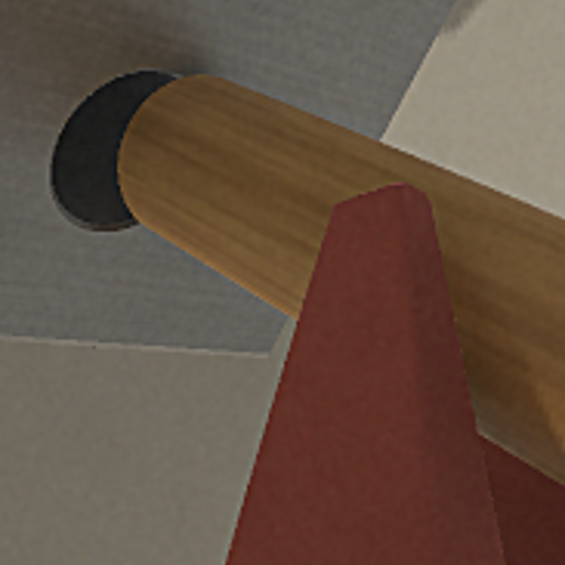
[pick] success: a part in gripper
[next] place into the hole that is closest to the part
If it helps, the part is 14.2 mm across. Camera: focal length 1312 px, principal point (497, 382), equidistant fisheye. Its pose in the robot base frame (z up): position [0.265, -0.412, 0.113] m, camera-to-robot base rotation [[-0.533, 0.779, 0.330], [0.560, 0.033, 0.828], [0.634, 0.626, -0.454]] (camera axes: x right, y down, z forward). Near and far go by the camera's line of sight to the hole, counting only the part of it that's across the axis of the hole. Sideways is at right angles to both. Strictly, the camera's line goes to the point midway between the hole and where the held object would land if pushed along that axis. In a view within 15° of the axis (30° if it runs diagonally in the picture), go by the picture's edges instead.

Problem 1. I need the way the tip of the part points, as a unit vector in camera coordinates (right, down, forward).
[-0.66, -0.38, 0.65]
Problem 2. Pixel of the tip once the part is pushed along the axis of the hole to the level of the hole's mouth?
(174, 141)
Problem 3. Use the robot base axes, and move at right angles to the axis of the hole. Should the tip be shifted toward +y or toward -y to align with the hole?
-y
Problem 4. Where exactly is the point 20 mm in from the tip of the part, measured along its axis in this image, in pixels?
(327, 225)
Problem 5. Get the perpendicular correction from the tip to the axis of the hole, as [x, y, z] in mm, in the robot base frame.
[1.8, -4.0, 0.1]
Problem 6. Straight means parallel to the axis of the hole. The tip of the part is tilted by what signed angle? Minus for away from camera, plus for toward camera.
-12°
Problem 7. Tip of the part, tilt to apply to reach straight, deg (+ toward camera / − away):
12°
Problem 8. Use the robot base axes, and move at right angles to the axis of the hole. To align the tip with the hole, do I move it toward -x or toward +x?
+x
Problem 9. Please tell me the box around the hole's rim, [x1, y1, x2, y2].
[54, 73, 202, 227]
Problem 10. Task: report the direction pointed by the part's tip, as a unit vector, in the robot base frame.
[0.27, 0.15, -0.95]
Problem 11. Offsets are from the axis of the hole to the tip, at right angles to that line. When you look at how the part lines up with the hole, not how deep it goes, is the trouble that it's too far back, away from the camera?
Yes
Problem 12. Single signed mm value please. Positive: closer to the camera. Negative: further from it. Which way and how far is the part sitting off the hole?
-3.1
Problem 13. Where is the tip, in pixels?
(192, 156)
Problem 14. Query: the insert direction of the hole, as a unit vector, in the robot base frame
[0.08, 0.00, -1.00]
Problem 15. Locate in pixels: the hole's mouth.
(130, 152)
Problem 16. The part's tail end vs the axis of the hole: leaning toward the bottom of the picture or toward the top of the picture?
up
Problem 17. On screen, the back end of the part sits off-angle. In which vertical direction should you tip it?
Down
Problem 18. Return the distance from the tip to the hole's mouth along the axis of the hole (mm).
2.9
